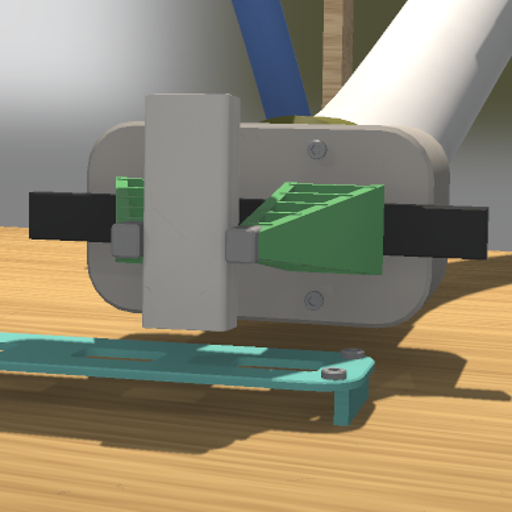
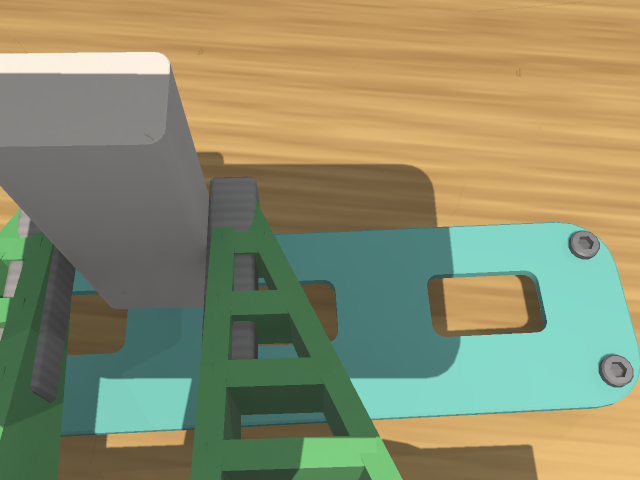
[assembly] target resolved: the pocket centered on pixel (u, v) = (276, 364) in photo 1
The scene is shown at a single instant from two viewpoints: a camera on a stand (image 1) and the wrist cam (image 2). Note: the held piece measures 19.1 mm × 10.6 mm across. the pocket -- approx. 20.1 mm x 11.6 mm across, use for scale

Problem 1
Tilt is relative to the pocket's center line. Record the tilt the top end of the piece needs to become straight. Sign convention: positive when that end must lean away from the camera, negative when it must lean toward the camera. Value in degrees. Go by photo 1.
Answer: -3°
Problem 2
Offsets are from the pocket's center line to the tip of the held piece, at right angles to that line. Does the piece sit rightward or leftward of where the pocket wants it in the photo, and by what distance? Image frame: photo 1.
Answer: Leftward, 19 mm
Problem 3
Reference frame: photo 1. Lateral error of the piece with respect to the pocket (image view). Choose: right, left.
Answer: Left
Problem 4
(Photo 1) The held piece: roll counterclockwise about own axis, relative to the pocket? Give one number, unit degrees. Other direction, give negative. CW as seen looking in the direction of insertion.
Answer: -1
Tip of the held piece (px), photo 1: (189, 327)
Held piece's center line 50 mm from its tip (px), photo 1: (193, 97)
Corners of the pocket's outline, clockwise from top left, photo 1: (224, 366), (239, 356), (327, 361), (316, 372)
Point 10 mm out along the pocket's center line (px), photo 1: (277, 318)
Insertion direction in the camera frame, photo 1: [-0.02, 1.00, 0.05]
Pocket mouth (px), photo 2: (68, 322)
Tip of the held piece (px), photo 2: (167, 277)
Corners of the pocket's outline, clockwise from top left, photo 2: (14, 294), (129, 288), (124, 352), (4, 358)
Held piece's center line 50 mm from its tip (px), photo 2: (67, 98)
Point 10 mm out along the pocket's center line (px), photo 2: (47, 302)
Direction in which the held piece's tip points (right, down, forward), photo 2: [-0.02, 0.39, 0.92]
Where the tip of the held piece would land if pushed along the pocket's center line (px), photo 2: (176, 294)
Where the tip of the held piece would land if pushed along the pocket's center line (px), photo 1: (189, 362)
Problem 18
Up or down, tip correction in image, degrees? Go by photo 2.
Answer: Down 3°
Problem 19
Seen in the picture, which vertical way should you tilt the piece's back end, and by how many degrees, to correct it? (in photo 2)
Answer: Up, 3°
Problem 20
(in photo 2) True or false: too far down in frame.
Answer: False
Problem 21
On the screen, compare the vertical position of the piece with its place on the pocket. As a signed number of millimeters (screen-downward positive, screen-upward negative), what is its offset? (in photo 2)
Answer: -5 mm
